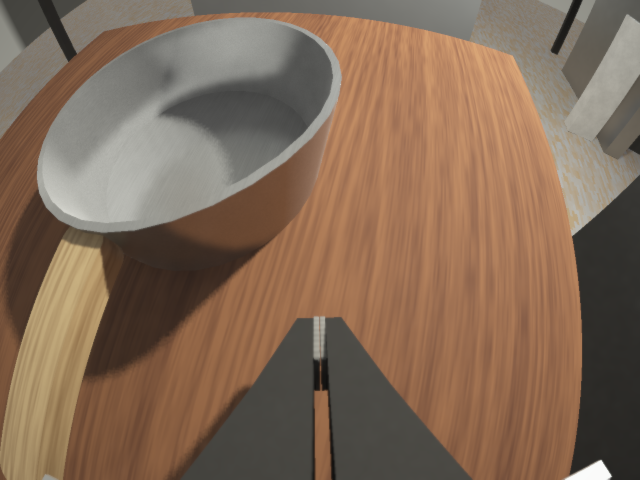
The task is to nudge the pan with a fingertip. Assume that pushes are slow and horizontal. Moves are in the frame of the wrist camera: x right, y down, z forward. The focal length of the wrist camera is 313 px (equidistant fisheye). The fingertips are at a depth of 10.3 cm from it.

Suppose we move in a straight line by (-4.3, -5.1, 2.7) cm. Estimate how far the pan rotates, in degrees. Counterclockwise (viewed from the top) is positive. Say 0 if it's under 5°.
0

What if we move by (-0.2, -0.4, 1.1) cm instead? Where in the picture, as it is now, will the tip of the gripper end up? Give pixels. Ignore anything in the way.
(313, 314)

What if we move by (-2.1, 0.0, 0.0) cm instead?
(256, 331)

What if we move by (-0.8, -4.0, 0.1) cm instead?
(294, 213)

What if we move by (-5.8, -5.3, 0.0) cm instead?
(161, 180)

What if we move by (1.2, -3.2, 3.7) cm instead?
(345, 238)
